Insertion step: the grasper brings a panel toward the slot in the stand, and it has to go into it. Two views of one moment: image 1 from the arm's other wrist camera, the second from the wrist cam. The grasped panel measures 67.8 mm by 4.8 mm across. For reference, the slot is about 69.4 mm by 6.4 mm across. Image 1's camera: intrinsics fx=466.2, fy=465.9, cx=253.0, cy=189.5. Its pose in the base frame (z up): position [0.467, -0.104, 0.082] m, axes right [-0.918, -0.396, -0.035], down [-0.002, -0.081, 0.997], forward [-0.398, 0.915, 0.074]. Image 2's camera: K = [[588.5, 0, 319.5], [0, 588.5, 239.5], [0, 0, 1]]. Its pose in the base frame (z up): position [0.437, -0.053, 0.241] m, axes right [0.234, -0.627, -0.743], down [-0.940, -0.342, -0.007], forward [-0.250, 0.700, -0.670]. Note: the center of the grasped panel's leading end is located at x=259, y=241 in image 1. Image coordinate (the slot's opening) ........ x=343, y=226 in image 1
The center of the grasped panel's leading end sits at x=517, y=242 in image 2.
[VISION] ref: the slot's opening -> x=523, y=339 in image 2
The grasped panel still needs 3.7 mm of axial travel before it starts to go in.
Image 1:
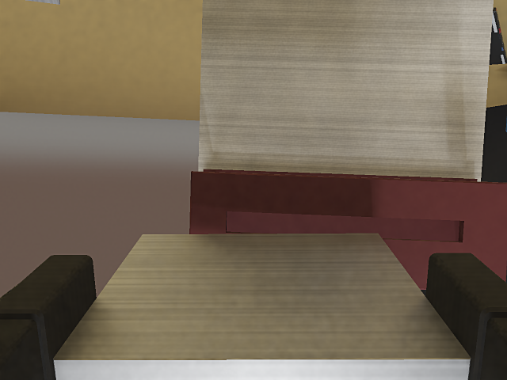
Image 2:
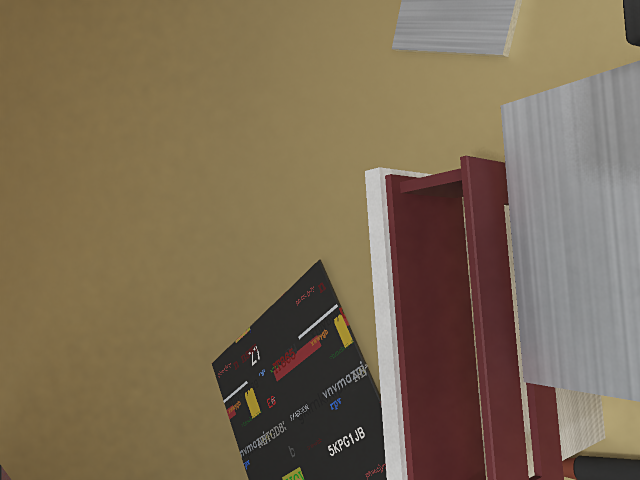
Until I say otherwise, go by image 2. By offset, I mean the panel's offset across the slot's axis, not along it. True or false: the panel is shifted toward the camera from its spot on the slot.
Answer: True
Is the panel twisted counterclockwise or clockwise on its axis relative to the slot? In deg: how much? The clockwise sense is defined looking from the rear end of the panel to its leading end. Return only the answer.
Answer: counterclockwise, 2 degrees
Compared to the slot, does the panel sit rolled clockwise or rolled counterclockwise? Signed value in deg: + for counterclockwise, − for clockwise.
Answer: 2
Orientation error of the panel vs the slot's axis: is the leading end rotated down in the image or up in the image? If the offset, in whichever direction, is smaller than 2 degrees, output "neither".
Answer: up
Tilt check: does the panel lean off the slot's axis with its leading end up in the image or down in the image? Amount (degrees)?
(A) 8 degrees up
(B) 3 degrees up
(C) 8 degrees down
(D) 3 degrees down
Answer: B
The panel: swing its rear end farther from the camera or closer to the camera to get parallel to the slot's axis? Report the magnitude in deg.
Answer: farther, 10 degrees
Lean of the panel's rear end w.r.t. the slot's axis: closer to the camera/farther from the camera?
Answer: closer
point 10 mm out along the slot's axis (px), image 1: x=348, y=232
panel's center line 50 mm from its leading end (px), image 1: x=260, y=335
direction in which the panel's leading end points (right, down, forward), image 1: [0.01, -0.24, 0.97]
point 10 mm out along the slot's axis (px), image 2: x=561, y=340
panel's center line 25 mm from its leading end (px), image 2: x=614, y=235
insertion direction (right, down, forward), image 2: [-0.67, 0.10, 0.74]
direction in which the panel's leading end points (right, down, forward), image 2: [-0.53, 0.06, 0.84]
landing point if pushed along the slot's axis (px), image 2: x=504, y=243
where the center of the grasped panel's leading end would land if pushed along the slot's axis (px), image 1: x=260, y=239
